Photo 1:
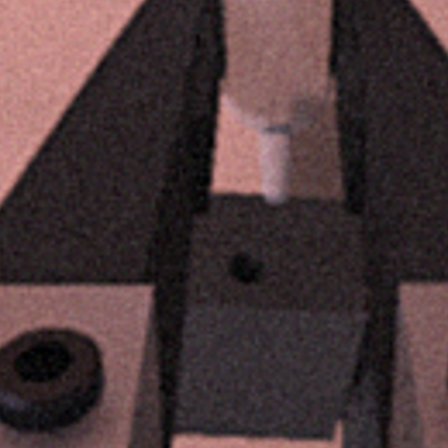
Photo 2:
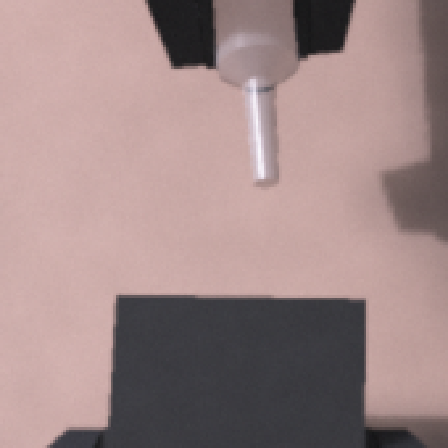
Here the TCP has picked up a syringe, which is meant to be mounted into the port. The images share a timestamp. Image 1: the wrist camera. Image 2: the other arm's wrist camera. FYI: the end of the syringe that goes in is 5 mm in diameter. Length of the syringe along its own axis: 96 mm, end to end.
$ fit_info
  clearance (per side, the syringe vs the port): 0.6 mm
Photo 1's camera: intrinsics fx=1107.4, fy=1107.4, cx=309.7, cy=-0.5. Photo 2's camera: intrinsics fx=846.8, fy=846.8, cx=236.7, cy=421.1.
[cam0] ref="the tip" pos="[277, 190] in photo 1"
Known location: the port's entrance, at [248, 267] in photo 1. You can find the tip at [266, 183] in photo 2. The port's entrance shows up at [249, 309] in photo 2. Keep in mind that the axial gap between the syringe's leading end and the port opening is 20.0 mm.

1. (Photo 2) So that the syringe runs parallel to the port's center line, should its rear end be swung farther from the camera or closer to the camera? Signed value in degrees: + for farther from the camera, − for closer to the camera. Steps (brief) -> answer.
Tip at [266, 183]
20 mm back along its center line: [257, 62]
If it were straight, that would be at [270, 64]
The difference has a component of 1.9 px closer to the camera
At about 3.53 px/mm, that's 1.9 / 3.53 = 0.5 mm
Its rear end leans asin(0.5 / 20) = 1° that way, so its tip points farther from the camera
=> 1
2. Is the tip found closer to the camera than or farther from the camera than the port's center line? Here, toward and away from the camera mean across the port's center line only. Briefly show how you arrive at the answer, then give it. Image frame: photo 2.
Photo 2: tip at [266, 183], port at [249, 309]
Photo 1: tip at [277, 190], port at [248, 267]
Let g be the gap along the axis, d the offset away from photo 2's camera, and s the offset to the right in photo 2
s ≈ 2.0 mm
In photo 2 it looks 19.7 mm out along the axis: 0.96 g - 0.27 d = 19.7
In photo 1 it looks 10.5 mm out along the axis: 0.59 g + 0.8 d + 0.12 s = 10.5
Solving: g = 20.0 mm, d = -1.9 mm
=> Closer
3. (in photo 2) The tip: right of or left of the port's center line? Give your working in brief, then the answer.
Tip at [266, 183], port at [249, 309]
Gap along the axis ≈ 20.0 mm
Pushed straight in, it lands at [262, 306]
Its miss has a component of 13.1 px right
Scale that way ≈ 6.49 px/mm
Offset = 13.1 / 6.49 = 2.0 mm
=> Right
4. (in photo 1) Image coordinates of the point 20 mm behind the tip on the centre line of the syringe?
[277, 89]
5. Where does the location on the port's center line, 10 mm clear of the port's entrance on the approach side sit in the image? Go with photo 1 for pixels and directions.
[255, 225]
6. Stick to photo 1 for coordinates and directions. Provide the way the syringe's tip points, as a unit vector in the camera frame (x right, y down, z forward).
[-0.02, 0.74, 0.67]
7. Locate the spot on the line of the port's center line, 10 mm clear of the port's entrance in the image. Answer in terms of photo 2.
[251, 247]
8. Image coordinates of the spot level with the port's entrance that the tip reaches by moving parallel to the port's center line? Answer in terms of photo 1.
[263, 278]
